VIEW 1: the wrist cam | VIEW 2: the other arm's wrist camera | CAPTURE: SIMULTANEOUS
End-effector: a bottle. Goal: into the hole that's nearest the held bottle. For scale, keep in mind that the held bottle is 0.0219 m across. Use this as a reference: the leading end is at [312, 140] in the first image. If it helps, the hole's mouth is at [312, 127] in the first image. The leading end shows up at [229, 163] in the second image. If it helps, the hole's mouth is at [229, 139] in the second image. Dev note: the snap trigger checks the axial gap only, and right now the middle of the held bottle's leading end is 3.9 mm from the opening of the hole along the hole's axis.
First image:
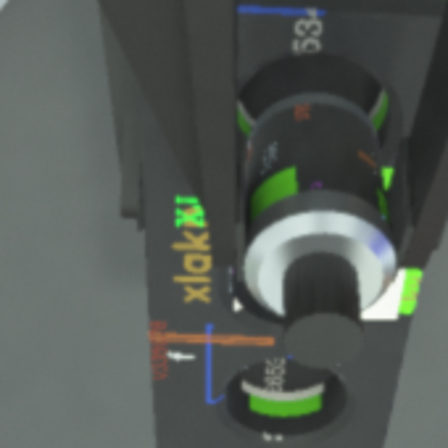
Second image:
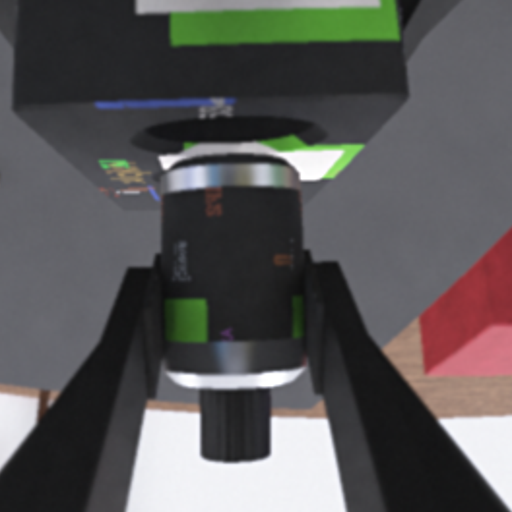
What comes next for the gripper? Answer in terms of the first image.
It's lined up and straight, so push it straight in.
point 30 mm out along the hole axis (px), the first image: [318, 243]
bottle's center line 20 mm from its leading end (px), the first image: [317, 217]
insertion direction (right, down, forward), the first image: [0.01, -0.66, 0.75]
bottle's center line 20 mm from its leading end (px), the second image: [233, 291]
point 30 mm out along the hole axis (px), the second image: [234, 330]
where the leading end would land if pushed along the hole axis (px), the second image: [229, 139]
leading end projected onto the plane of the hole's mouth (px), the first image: [312, 127]
